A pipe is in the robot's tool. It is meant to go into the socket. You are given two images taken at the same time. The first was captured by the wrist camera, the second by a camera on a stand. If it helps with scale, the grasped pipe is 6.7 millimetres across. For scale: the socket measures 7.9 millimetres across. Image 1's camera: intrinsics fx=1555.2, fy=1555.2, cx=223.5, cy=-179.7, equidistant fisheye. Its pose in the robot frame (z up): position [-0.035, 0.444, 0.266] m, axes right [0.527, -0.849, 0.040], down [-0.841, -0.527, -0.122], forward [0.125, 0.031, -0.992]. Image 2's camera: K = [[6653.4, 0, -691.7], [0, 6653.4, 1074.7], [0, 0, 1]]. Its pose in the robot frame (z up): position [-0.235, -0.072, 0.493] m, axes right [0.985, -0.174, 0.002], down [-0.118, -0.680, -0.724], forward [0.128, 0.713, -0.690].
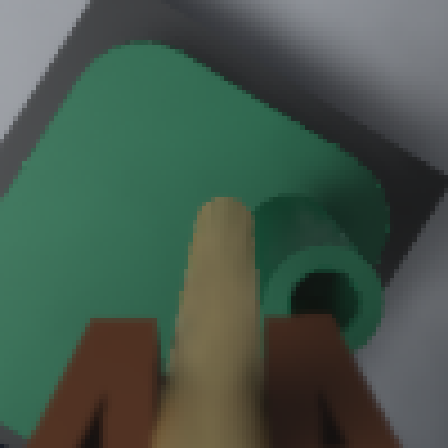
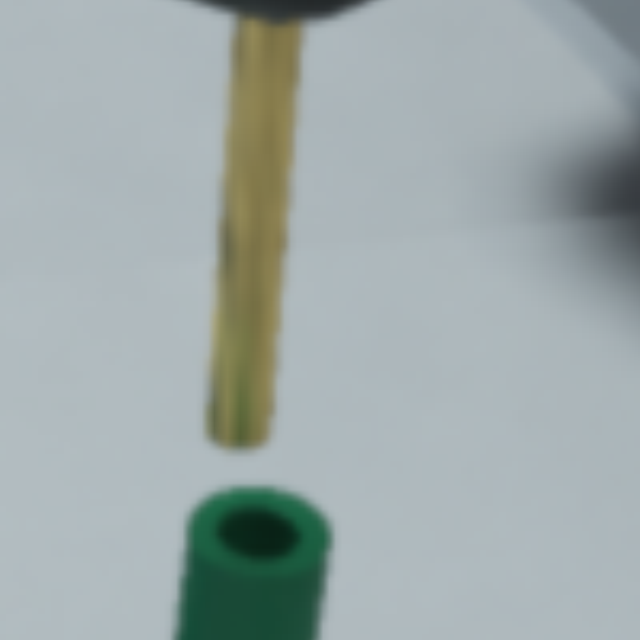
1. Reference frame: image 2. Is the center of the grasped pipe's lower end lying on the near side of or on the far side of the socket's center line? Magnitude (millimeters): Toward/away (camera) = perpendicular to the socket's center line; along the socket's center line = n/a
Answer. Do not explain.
14.8 mm to the far side
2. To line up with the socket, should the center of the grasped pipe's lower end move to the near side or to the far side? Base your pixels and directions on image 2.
Near side
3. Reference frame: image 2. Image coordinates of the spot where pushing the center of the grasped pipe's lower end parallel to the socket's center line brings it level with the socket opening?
(237, 434)
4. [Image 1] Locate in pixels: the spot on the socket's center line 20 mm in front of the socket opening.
(344, 338)
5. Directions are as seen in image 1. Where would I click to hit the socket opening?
(324, 304)
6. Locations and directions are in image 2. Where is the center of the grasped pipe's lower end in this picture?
(238, 431)
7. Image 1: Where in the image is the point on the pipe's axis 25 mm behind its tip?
(222, 259)
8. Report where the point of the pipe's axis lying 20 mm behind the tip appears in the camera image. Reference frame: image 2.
(250, 264)
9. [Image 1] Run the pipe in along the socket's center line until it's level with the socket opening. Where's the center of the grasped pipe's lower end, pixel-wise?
(224, 224)
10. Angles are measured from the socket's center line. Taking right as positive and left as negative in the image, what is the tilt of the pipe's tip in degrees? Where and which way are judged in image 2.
2.3°
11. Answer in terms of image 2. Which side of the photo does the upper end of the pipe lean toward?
The left.
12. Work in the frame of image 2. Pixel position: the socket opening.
(259, 531)
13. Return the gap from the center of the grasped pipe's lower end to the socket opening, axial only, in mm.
0.3
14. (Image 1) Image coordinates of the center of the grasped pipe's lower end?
(224, 224)
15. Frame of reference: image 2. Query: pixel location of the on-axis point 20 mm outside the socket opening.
(281, 367)
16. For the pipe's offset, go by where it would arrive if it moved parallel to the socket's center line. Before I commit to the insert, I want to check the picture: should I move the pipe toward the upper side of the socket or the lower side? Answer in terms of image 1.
Move it toward the lower side in the picture.
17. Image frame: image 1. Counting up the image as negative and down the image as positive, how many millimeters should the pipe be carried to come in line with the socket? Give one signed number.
+9.7 mm
